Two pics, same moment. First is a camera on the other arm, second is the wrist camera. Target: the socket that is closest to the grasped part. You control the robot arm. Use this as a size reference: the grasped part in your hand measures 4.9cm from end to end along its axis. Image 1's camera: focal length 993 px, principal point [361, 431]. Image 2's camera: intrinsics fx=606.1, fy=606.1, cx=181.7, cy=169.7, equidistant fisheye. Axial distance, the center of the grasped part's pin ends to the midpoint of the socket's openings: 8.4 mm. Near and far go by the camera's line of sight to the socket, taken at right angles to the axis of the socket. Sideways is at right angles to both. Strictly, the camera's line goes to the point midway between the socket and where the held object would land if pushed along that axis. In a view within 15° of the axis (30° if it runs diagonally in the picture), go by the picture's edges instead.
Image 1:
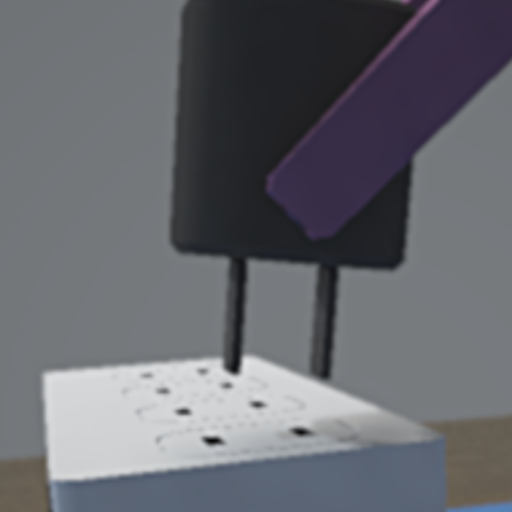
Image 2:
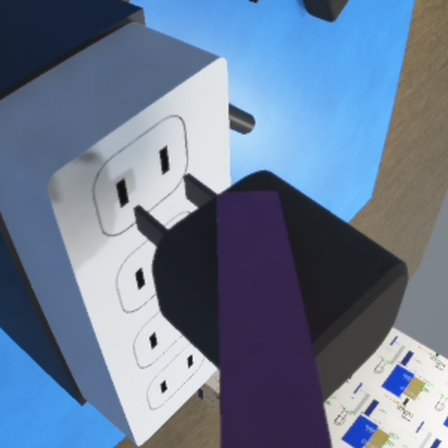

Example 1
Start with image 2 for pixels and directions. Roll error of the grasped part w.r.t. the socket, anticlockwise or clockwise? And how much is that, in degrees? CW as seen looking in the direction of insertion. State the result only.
0°
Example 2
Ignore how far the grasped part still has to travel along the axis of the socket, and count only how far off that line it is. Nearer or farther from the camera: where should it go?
farther
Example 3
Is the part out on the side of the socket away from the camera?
No
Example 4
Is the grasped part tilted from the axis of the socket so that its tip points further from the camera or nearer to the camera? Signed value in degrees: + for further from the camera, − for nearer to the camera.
+5
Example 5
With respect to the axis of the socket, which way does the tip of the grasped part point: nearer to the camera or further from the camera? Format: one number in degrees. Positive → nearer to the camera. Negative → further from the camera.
-5
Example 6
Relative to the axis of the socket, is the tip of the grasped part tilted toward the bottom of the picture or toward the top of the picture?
Up
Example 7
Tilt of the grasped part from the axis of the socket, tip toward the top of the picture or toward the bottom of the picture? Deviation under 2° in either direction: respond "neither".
Up
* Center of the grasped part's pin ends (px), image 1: [276, 375]
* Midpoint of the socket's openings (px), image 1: [257, 436]
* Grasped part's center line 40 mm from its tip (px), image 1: [297, 78]
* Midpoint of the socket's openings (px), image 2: [144, 176]
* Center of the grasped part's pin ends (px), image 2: [162, 200]
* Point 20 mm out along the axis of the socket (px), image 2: [216, 220]
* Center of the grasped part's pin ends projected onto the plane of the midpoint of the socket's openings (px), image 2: [133, 182]
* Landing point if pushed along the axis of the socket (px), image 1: [280, 434]
